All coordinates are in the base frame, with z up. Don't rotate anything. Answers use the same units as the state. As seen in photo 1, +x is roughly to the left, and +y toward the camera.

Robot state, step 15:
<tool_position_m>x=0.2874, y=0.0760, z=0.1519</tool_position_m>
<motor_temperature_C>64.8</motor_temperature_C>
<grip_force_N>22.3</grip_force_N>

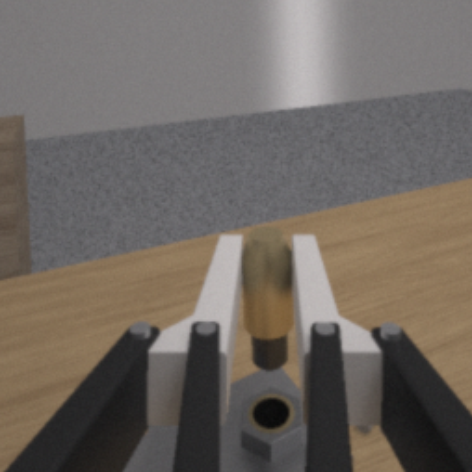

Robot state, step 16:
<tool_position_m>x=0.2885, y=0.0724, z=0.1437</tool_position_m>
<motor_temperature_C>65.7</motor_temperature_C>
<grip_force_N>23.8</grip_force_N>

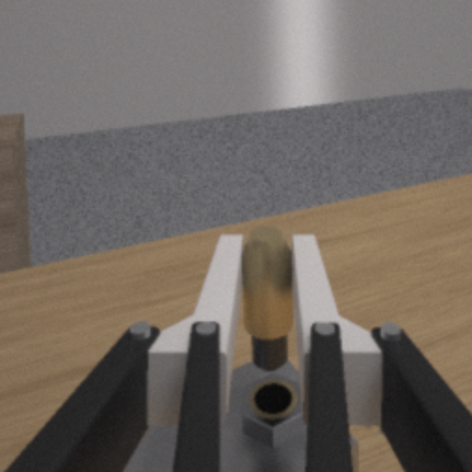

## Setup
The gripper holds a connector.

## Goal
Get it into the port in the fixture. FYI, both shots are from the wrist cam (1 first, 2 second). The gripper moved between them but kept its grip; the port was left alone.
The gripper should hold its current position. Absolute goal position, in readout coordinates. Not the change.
x=0.2885, y=0.0724, z=0.1437
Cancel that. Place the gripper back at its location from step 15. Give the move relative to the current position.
x=-0.0011, y=0.0036, z=0.0082
